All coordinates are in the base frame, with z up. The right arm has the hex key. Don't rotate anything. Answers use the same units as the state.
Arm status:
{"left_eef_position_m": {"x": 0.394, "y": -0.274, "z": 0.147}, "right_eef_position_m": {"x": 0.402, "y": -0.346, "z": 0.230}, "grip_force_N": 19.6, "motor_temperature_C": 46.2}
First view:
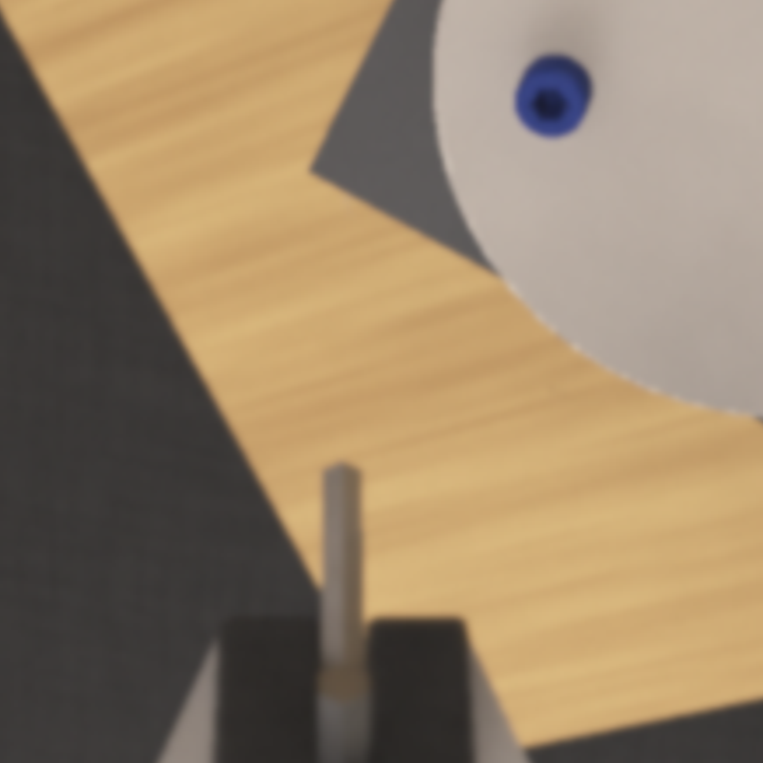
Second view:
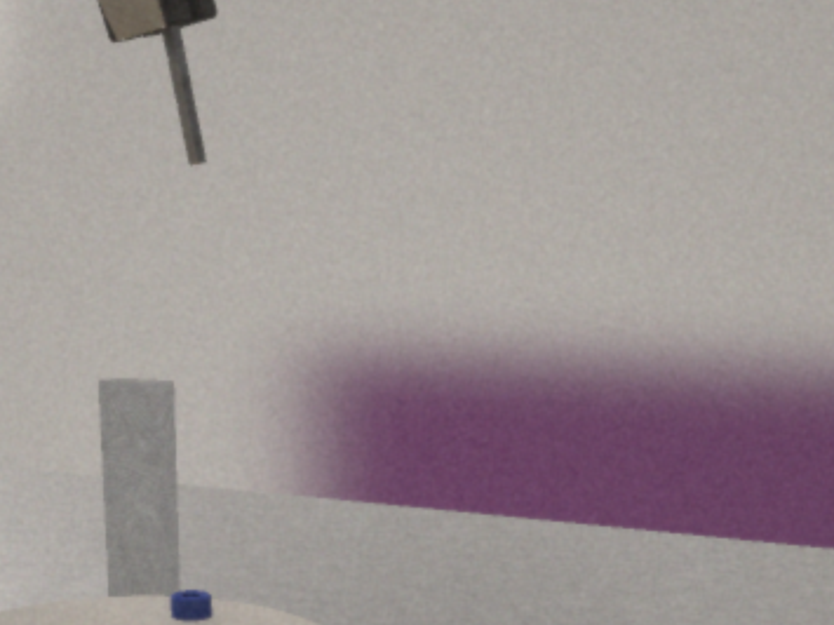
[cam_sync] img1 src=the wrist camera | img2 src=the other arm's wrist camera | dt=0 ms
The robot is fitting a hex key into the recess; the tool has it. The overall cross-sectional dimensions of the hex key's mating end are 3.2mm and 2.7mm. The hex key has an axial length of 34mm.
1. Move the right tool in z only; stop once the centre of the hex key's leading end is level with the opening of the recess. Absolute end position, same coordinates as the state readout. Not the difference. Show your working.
Now at {"x": 0.402, "y": -0.346, "z": 0.230}
Move by {"x": 0.000, "y": 0.000, "z": -0.069}
x: 0.402 + 0.000 = 0.402
y: -0.346 + 0.000 = -0.346
z: 0.230 - 0.069 = 0.161
Answer: {"x": 0.402, "y": -0.346, "z": 0.161}
